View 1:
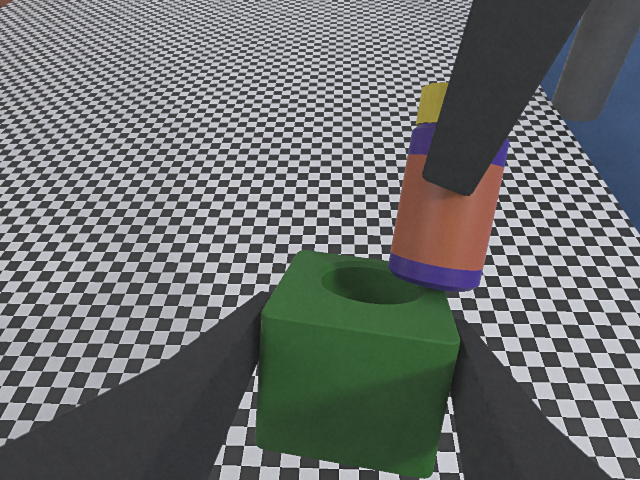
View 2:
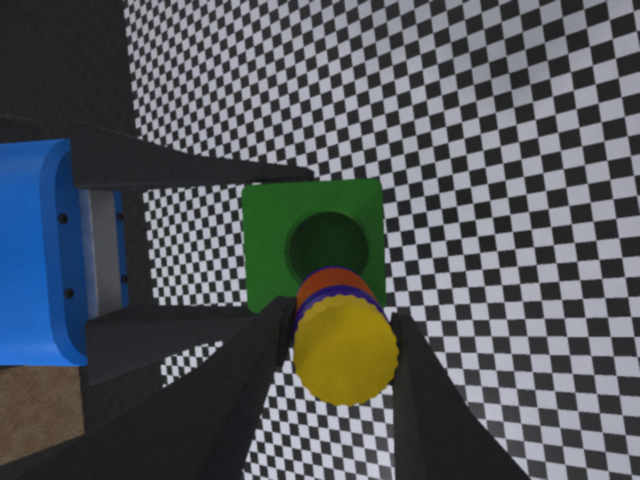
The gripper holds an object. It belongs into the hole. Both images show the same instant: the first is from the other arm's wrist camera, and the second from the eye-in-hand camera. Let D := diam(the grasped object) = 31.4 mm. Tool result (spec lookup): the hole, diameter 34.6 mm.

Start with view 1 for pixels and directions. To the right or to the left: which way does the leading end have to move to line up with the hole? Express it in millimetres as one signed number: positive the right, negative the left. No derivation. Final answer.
-21
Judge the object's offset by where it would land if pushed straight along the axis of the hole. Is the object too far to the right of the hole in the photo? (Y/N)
Y
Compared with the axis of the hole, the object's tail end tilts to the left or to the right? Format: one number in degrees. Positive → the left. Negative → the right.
-2
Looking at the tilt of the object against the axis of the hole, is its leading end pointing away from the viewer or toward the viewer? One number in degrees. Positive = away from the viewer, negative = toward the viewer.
-10
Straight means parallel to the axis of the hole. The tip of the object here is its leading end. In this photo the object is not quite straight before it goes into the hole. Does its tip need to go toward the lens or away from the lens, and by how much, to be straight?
Away from the lens, 10°
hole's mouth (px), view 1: x=370, y=280
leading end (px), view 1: x=431, y=280
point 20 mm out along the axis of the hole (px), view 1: x=377, y=225
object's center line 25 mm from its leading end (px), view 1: x=445, y=209
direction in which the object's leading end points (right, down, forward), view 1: [-0.15, 0.98, 0.14]
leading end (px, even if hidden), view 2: x=333, y=301
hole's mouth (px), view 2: x=328, y=252
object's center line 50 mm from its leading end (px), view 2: x=342, y=340
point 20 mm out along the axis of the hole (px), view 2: x=321, y=257
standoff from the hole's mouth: 2 mm
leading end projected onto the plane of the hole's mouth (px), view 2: x=333, y=300
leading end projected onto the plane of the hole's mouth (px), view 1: x=430, y=286
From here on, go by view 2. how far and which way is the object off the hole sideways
3 mm right
